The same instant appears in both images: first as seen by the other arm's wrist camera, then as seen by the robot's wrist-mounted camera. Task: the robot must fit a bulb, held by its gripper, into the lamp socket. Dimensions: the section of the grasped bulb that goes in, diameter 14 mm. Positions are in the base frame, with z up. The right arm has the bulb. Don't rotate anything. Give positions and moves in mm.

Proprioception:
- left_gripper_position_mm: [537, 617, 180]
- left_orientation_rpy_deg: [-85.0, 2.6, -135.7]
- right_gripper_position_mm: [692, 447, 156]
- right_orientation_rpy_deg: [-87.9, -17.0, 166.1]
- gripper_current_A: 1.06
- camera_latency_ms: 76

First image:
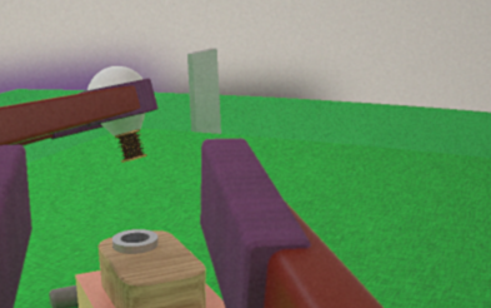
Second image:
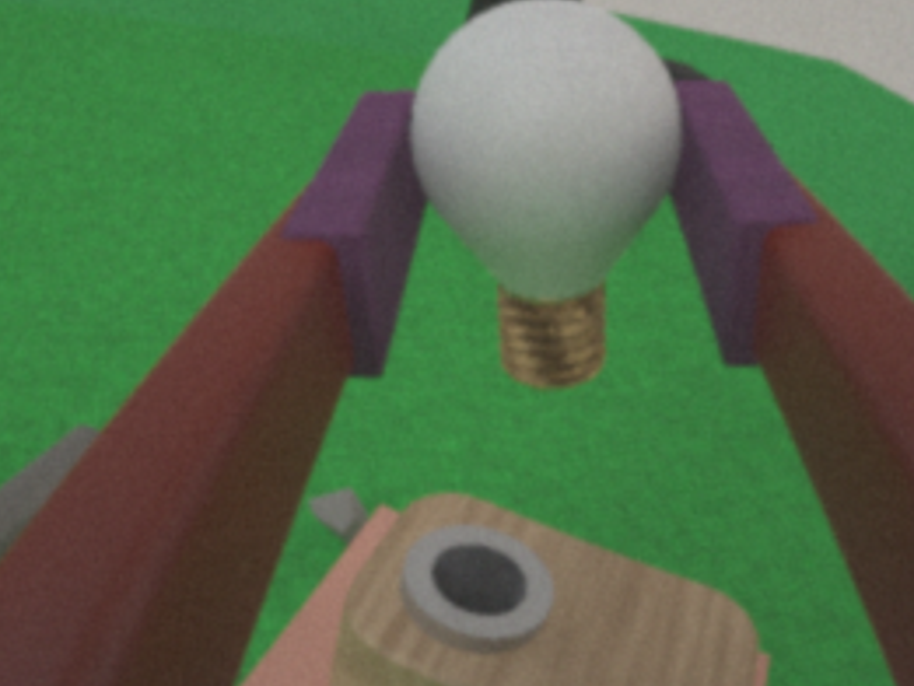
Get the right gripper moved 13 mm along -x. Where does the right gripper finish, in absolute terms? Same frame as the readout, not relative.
[679, 447, 156]
